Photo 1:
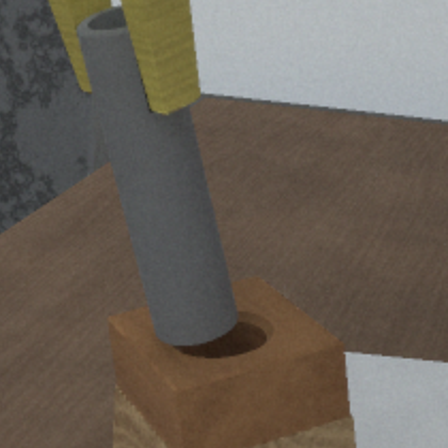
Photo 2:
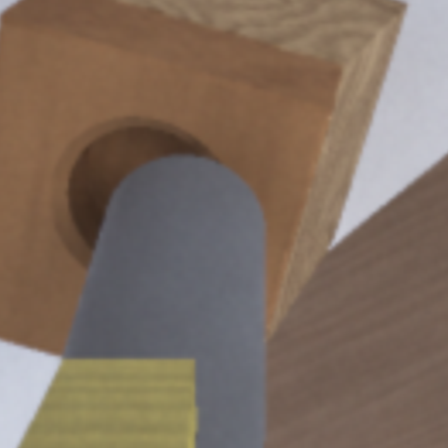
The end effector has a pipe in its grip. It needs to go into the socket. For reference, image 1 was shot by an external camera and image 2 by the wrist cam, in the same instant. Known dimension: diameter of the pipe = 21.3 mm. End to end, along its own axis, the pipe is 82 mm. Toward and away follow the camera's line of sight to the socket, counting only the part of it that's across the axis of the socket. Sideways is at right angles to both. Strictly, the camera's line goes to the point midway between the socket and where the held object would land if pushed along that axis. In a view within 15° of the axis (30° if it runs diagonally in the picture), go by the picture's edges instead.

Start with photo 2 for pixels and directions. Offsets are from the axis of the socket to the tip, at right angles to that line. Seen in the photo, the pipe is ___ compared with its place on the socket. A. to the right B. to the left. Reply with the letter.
A
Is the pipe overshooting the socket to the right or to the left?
right
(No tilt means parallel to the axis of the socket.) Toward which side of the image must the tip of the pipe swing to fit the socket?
Right
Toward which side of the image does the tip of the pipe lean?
Left
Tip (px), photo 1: (196, 322)
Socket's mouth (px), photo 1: (221, 333)
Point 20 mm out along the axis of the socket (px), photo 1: (213, 261)
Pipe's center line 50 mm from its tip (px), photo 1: (151, 142)
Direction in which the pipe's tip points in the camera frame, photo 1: [0.24, 0.89, 0.38]
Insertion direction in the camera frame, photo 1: [0.14, 0.93, 0.33]
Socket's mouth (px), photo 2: (142, 209)
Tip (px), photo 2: (185, 231)
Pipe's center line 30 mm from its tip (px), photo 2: (168, 342)
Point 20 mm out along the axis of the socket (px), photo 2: (107, 271)
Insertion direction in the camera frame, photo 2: [0.12, -0.49, 0.87]
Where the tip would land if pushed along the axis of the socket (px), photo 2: (192, 214)
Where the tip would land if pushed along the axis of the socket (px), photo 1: (199, 342)
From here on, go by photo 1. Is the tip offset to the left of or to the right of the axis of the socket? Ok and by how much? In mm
Left, 6 mm
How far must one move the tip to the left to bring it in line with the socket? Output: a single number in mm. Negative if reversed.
-6
